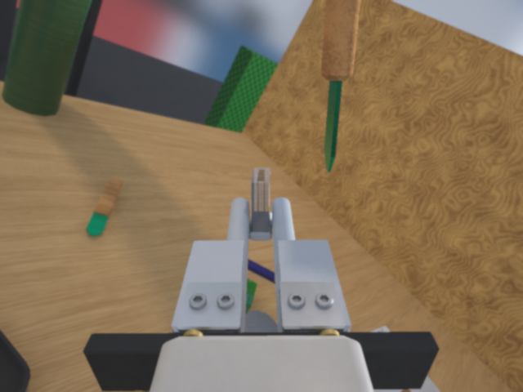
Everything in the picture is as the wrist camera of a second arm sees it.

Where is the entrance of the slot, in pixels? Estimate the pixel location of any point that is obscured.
x=261, y=174
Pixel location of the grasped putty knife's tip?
x=327, y=170
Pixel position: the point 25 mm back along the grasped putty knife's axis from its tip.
x=333, y=110
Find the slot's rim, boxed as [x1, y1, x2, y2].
[257, 169, 264, 181]
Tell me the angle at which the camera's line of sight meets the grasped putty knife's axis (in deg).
72.9
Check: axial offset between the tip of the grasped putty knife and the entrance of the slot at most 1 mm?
No
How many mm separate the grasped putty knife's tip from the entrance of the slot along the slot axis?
3.8 mm
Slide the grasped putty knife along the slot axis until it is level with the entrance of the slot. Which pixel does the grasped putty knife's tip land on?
x=327, y=178
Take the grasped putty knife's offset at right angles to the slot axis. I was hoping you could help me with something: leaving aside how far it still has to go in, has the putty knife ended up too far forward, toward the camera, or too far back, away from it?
forward
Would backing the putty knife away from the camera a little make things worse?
No
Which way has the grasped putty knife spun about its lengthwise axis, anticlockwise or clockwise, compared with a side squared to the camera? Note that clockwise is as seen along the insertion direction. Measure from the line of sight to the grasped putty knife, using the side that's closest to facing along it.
Anticlockwise
